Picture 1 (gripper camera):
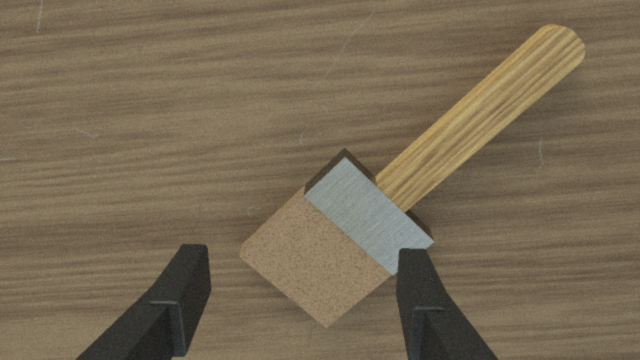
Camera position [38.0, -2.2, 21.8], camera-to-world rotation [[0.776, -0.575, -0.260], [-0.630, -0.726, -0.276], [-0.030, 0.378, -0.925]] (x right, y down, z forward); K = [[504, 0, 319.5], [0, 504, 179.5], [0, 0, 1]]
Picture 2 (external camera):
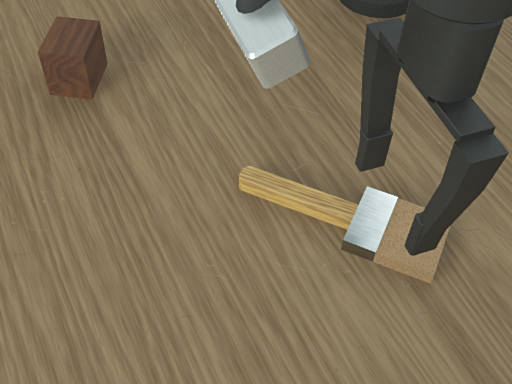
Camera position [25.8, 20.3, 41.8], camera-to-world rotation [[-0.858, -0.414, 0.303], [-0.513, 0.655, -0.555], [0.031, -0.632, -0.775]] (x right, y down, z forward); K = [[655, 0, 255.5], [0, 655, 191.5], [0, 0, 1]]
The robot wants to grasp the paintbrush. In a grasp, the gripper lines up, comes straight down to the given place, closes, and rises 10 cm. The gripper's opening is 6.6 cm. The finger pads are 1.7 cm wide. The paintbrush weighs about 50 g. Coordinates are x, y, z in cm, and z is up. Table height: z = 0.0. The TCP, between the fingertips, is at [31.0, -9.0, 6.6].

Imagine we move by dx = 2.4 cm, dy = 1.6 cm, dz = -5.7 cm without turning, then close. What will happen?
A finger hits the paintbrush on the way in.

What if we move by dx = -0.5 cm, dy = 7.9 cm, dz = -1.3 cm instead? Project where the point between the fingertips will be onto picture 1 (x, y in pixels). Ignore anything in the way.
[144, 98]

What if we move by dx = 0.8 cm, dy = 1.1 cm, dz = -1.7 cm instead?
[304, 214]

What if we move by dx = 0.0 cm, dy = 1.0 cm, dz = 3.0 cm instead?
[274, 302]

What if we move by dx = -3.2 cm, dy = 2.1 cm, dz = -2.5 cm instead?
[212, 243]

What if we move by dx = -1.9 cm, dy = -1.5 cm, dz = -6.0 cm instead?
[300, 244]

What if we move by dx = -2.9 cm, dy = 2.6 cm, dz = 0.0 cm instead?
[194, 264]

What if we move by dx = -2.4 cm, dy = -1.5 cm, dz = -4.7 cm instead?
[290, 263]
